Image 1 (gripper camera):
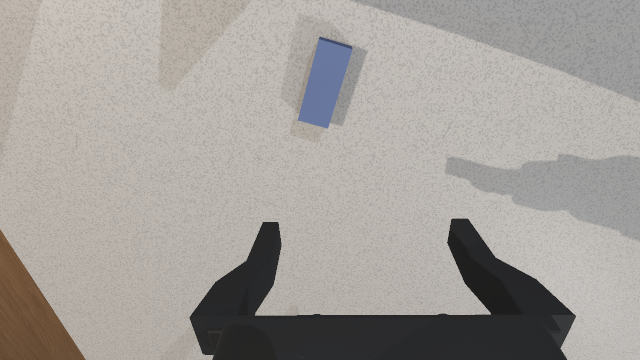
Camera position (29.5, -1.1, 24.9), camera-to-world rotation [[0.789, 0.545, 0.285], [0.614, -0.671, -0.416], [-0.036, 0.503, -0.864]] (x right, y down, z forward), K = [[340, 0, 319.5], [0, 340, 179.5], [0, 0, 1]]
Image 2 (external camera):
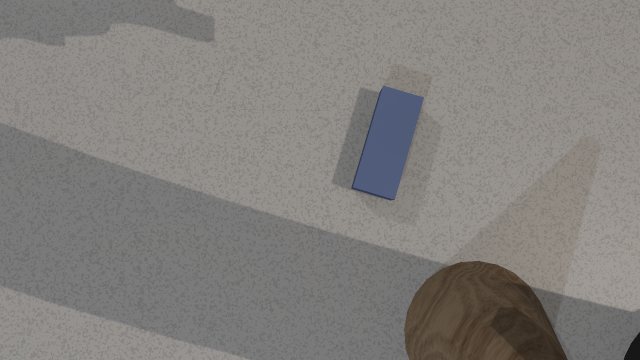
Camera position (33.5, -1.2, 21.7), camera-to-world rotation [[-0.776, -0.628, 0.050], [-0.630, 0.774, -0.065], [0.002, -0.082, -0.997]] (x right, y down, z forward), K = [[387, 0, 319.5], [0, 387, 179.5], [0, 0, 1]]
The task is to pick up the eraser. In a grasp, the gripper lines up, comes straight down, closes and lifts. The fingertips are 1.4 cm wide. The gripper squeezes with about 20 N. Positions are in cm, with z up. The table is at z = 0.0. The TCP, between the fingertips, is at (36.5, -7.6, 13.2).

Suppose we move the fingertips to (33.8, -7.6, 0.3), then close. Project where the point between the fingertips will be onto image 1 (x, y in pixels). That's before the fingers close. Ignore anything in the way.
(323, 103)

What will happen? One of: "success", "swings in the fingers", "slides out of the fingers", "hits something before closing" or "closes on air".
success

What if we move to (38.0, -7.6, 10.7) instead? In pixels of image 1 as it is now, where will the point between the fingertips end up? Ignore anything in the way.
(382, 216)

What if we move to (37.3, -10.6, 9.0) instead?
(334, 223)

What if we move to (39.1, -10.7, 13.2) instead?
(362, 296)

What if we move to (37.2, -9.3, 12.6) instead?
(349, 252)
